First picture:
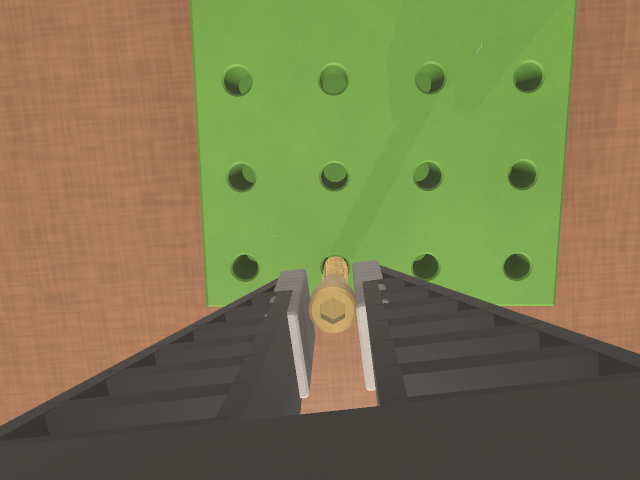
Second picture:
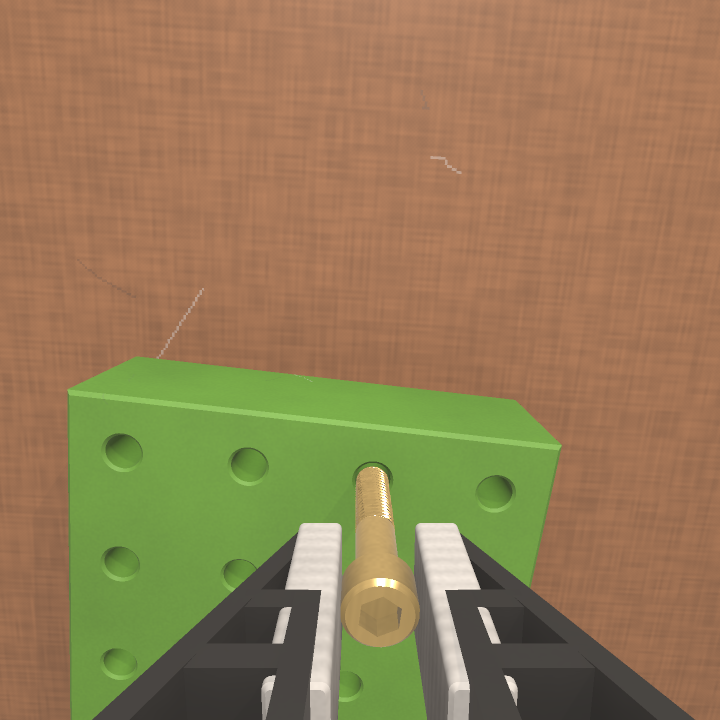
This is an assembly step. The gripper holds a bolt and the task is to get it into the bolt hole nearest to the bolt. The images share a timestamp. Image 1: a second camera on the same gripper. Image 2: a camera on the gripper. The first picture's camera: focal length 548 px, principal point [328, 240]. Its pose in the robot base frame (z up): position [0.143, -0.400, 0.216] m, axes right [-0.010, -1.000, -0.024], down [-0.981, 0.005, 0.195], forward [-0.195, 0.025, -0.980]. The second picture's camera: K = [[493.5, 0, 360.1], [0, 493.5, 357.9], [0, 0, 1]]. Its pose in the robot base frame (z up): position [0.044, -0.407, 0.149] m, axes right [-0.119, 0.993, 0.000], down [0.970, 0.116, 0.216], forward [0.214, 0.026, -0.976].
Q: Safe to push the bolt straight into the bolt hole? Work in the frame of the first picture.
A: Yes. It's lined up and straight, so guide it straight in.
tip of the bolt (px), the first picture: [335, 267]
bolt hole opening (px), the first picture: [335, 267]
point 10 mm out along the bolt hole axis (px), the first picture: [334, 274]
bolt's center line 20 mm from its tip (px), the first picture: [334, 283]
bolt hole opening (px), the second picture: [372, 480]
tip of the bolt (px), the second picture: [372, 480]
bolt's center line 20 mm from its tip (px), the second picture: [374, 525]
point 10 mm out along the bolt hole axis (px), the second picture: [373, 500]
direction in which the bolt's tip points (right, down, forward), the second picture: [0.00, -0.22, 0.98]
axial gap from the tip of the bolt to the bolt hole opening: 0.2 mm
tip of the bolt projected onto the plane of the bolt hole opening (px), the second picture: [372, 480]
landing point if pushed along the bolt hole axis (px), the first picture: [335, 267]
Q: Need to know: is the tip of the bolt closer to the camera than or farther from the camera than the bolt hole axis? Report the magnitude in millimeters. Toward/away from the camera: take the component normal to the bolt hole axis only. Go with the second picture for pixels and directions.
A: 0.0 mm
